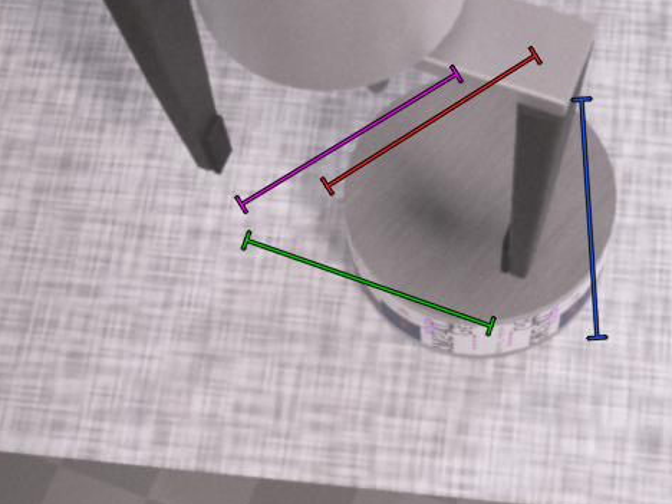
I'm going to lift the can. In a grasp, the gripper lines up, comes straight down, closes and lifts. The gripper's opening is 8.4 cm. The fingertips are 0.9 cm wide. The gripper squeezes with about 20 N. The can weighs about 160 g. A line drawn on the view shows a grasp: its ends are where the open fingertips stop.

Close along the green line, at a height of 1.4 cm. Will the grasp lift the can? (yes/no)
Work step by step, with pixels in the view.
Open fingertips: (246, 240) and (490, 326)
Way in: a finger hits the can at (502, 292).
Answer: no
